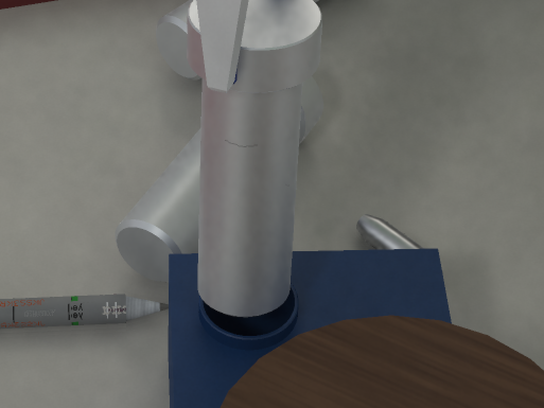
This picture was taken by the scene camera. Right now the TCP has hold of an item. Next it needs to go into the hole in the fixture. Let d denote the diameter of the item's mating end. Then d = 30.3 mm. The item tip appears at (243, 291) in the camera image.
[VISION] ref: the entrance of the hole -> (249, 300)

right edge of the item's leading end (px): (283, 292)
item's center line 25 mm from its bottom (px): (246, 230)
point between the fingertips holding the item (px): (252, 46)
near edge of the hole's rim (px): (247, 336)
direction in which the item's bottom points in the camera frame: [-0.07, 0.82, 0.57]
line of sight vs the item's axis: 50 deg
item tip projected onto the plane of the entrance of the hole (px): (242, 305)
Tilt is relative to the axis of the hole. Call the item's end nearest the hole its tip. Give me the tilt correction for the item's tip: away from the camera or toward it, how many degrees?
Away from the camera, 9°
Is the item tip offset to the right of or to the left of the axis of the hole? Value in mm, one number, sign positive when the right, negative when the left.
-1.9
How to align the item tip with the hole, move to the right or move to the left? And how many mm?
1.9 mm right
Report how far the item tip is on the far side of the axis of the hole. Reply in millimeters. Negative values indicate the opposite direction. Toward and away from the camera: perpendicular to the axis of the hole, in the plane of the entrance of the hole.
-2.3
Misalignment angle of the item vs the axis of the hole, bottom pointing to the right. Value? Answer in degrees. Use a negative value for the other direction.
1
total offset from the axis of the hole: 3.0 mm
